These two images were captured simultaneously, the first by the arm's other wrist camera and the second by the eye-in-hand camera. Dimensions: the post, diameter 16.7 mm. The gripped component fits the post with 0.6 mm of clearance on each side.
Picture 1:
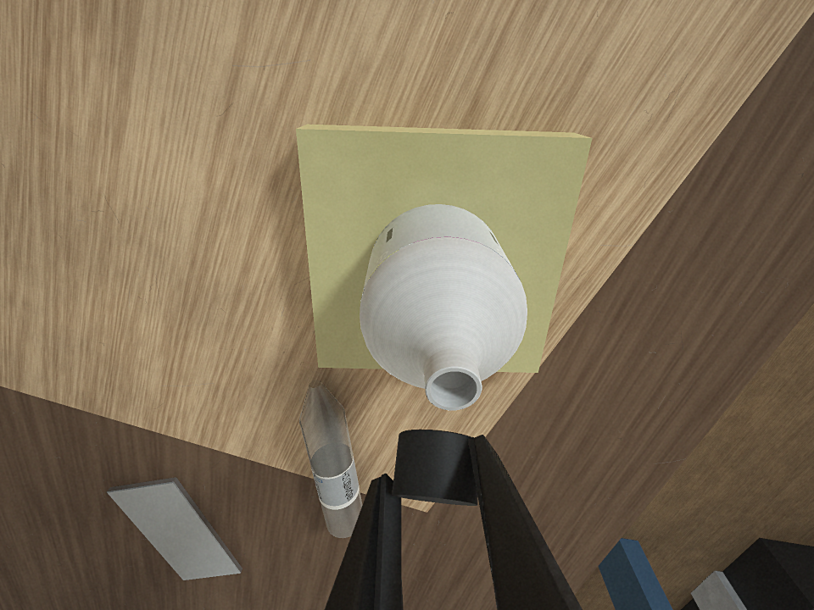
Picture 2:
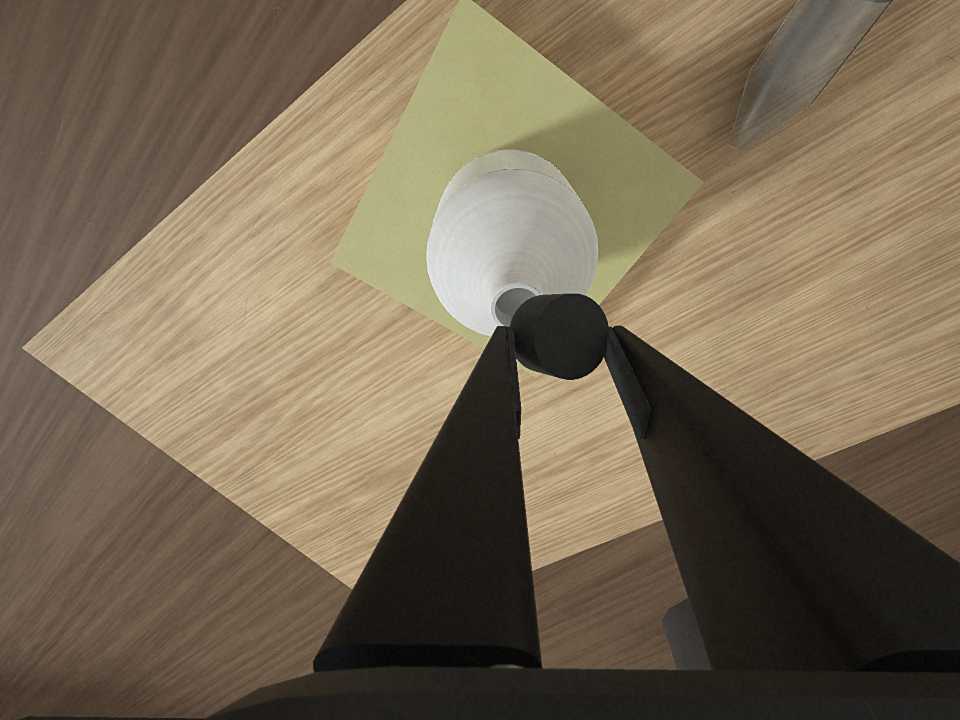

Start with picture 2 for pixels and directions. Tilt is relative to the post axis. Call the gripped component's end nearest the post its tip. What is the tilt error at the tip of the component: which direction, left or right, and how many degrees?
Left, 26°
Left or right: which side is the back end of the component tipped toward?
Right
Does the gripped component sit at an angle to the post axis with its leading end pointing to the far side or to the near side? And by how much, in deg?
Far side, 21°
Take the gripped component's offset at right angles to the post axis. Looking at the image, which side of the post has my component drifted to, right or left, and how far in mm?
Right, 6 mm
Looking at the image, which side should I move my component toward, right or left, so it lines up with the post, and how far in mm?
Left, 6 mm
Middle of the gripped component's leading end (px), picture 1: [438, 438]
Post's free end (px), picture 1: [453, 389]
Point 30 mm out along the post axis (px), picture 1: [466, 478]
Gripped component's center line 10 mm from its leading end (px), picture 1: [435, 479]
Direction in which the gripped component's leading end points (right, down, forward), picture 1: [0.11, -0.87, 0.48]
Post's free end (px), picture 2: [517, 309]
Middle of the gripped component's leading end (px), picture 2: [543, 333]
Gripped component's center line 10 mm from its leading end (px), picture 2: [562, 335]
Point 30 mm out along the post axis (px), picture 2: [524, 363]
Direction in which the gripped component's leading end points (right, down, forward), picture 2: [-0.36, -0.09, 0.93]
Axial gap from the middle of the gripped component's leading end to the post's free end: 15 mm
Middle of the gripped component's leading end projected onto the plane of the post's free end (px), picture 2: [538, 308]
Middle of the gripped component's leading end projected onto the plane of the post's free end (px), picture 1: [435, 398]
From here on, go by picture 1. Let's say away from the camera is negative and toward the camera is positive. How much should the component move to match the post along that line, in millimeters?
+3 mm
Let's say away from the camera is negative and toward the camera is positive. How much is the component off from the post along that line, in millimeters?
-3 mm
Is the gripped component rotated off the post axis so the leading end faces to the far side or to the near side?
Near side
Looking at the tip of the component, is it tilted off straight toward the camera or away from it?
Toward
